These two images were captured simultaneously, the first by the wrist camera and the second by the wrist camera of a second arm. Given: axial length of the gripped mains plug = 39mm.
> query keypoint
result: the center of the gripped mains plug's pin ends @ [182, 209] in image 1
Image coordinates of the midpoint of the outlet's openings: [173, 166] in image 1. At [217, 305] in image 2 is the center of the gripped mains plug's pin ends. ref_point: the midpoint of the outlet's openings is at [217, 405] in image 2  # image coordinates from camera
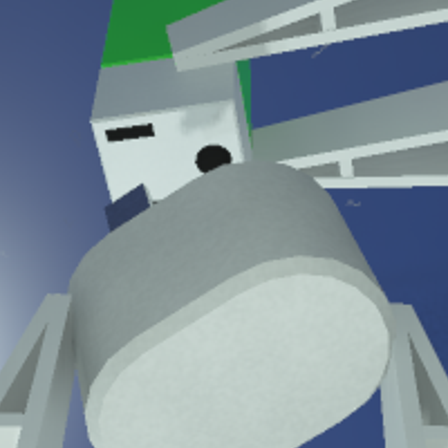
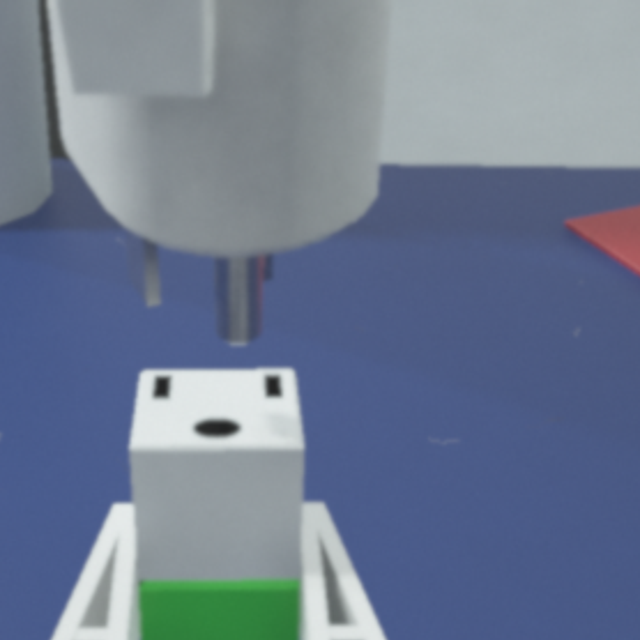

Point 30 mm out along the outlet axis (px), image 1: [164, 290]
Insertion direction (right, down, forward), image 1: [0.00, -0.62, 0.79]
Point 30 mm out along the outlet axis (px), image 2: [213, 127]
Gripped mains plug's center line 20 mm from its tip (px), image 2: [214, 122]
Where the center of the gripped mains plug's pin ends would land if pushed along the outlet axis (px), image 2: [219, 412]
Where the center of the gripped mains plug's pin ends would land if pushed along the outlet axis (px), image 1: [185, 163]

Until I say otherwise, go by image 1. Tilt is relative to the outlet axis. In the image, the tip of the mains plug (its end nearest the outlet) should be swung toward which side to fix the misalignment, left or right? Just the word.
right

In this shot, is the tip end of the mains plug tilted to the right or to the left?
It's tilted to the left.

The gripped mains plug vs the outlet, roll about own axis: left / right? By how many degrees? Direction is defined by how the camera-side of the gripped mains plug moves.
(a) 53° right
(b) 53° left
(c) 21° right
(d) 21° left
d

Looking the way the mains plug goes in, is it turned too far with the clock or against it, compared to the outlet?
Against it

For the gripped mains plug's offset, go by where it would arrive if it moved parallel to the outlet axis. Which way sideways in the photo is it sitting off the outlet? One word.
right

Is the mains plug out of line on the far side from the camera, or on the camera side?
On the camera side, 0.6 mm.

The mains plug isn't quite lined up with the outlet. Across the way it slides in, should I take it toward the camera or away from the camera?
away

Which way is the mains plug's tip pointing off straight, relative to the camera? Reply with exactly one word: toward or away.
away

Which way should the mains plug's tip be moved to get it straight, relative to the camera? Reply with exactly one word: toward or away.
toward
